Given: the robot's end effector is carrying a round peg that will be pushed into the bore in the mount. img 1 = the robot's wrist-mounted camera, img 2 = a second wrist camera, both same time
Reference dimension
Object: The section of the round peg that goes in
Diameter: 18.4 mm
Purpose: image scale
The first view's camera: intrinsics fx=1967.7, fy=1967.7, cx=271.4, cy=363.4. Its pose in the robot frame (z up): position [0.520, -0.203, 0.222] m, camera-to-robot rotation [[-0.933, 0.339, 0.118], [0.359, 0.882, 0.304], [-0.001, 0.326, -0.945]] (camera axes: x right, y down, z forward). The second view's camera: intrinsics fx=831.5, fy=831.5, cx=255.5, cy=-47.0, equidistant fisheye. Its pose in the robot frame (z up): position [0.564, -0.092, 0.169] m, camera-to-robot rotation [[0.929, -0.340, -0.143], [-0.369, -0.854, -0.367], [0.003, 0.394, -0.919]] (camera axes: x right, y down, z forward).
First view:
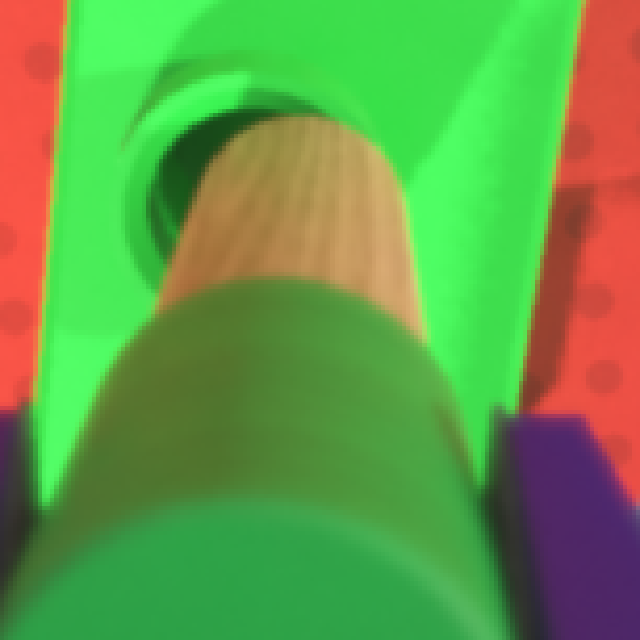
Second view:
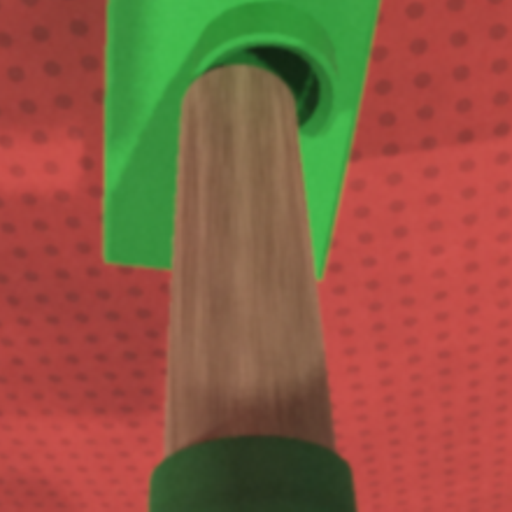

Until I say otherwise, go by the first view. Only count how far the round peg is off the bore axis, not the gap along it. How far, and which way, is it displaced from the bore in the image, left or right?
4.3 mm right
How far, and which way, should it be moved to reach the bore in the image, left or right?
4.3 mm left
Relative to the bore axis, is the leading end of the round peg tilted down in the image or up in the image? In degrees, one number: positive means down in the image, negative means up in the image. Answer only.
+3
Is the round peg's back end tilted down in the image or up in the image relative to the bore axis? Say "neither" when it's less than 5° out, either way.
neither
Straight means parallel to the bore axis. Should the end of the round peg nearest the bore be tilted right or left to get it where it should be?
left
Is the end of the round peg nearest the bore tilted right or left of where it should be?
right
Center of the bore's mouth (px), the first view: (250, 215)
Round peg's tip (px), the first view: (300, 221)
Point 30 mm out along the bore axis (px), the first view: (246, 318)
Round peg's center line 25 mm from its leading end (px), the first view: (293, 289)
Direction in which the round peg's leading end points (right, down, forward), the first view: [0.03, -0.27, 0.96]
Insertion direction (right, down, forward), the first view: [0.00, -0.33, 0.95]
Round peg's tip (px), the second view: (238, 111)
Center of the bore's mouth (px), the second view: (264, 100)
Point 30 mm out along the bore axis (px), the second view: (267, 221)
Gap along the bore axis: 3.1 mm
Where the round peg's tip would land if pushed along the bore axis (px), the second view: (238, 101)
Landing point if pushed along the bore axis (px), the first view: (299, 212)
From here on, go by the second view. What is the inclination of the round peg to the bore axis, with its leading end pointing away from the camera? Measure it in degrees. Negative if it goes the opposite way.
-3
